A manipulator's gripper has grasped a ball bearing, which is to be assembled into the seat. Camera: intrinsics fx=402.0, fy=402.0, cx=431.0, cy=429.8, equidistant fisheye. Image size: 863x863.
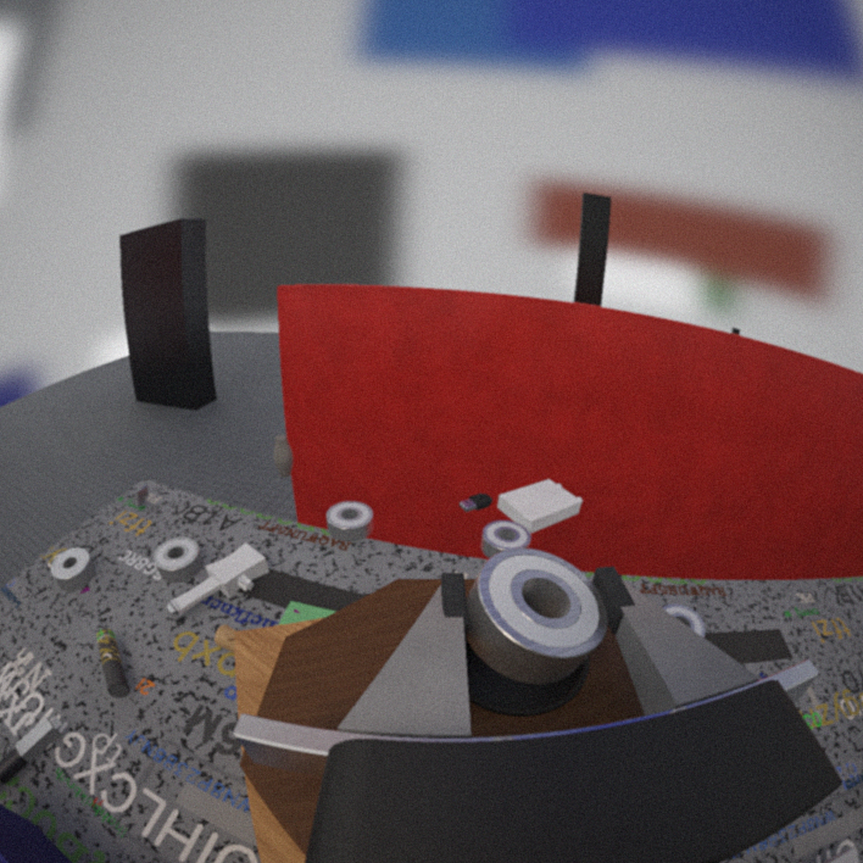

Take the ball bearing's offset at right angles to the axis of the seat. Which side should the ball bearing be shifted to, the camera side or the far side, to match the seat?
The camera side, 3 mm.

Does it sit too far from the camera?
Yes.

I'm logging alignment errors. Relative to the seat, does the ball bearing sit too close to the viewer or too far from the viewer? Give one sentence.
It sits too far from the viewer.

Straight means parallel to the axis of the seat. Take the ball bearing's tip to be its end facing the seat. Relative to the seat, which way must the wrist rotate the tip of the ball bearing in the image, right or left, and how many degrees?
Right, 16.8 degrees

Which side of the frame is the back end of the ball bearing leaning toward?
Right

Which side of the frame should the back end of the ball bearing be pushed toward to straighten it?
Left

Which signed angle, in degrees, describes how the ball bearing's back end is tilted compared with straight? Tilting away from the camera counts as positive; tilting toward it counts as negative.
-3.1°

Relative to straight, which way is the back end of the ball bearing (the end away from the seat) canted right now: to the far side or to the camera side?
Camera side

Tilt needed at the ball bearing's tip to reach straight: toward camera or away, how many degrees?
Toward, 3.1°
